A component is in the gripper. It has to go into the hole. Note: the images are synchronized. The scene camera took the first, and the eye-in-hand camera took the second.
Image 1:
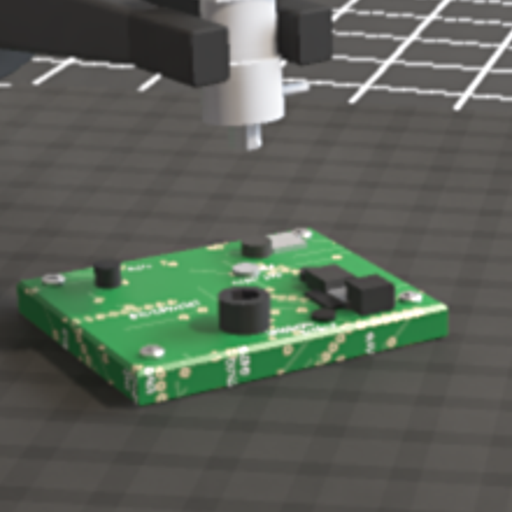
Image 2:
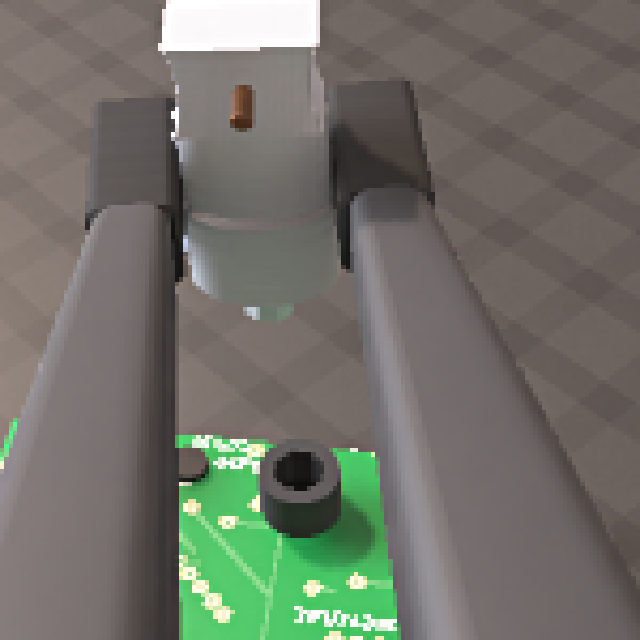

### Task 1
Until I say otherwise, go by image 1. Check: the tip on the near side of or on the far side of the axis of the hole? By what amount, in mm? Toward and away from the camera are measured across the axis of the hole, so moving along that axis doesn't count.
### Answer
far side, 2 mm
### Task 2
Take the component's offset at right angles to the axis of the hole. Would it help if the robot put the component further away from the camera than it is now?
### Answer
No
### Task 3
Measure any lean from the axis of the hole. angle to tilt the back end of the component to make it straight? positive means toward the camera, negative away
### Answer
+3°
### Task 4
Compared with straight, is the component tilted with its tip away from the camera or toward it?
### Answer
It's tilted with its tip toward the camera.
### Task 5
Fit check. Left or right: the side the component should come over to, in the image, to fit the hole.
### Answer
Left
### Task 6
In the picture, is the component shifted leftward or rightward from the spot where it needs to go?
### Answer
It's shifted rightward.
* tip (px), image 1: (244, 146)
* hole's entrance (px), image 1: (243, 294)
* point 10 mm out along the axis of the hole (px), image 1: (242, 245)
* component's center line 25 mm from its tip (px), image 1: (238, 10)
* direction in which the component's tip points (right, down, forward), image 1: [-0.04, 0.92, 0.38]
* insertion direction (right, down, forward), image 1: [-0.06, 0.90, 0.42]
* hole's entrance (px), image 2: (299, 470)
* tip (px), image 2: (270, 305)
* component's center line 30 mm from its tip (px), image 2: (247, 93)
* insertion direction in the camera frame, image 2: [0.10, 0.79, 0.61]
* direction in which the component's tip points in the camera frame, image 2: [0.13, 0.75, 0.65]
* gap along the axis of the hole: 29 mm
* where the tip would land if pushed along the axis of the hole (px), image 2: (282, 476)
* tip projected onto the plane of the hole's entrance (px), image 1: (249, 291)
